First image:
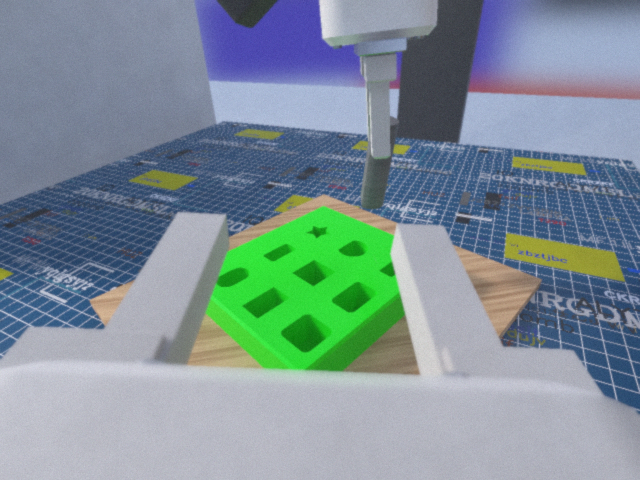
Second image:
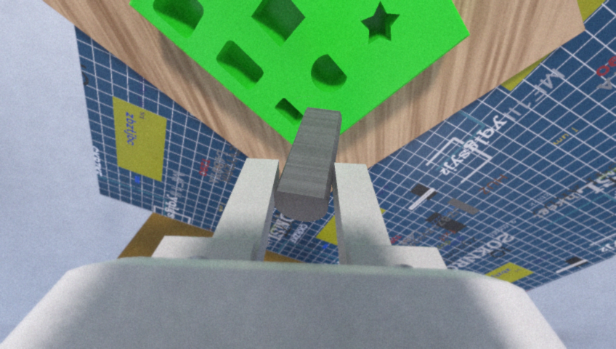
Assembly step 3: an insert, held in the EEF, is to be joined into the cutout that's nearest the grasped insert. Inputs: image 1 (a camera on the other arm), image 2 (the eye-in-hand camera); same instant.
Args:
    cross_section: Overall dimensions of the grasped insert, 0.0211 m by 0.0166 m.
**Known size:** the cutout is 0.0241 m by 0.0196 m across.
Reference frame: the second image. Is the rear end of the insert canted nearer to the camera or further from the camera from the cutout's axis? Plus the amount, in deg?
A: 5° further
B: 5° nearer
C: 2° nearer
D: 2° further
A
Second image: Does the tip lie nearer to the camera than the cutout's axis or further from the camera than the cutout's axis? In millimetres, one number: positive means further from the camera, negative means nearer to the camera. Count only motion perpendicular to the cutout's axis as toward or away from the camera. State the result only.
11
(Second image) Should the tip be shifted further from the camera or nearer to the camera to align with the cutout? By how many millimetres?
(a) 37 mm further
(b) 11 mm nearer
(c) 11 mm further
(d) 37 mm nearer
b
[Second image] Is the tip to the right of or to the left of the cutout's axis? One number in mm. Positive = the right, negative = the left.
-1
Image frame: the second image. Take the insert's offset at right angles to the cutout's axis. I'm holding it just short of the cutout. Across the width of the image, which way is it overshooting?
To the left.
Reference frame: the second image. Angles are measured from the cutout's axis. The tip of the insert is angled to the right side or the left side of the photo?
It is angled to the right side.
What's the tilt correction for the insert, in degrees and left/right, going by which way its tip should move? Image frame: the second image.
5° left
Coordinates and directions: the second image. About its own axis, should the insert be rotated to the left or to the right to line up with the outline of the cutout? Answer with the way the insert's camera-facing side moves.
right
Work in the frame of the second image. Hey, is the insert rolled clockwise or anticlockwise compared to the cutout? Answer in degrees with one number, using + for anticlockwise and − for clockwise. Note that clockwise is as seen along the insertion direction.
42
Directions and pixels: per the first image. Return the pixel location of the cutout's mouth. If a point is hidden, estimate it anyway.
(353, 248)
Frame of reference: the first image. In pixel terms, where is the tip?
(369, 201)
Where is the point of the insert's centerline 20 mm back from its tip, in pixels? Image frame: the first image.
(373, 177)
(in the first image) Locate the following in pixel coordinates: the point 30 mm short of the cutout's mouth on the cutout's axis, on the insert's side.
(353, 215)
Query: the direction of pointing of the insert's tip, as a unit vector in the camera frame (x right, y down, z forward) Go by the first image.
[-0.06, 0.80, 0.60]
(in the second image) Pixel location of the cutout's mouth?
(329, 73)
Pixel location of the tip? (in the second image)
(322, 118)
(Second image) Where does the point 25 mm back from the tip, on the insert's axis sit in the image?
(315, 146)
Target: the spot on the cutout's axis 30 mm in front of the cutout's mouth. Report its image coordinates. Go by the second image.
(327, 90)
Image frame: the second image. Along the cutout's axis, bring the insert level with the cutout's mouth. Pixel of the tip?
(325, 90)
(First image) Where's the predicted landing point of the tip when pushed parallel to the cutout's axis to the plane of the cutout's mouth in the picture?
(367, 249)
